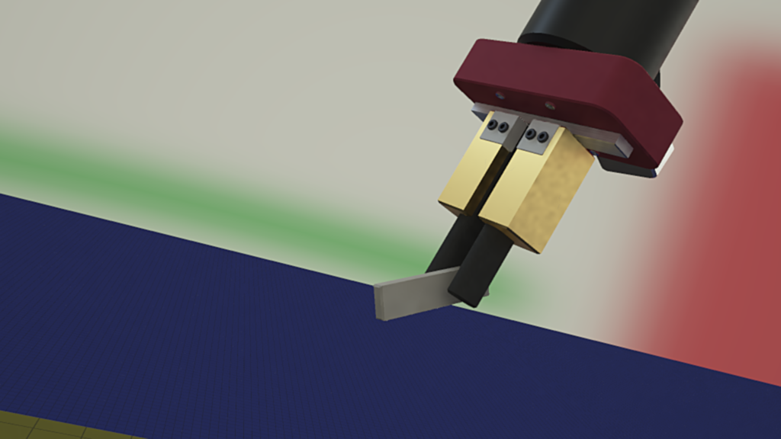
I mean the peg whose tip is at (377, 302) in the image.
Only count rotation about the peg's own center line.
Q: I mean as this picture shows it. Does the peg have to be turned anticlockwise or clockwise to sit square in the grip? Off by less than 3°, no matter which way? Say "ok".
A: clockwise

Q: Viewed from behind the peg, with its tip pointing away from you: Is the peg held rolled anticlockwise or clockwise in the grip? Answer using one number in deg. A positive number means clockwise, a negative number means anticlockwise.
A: 11.5
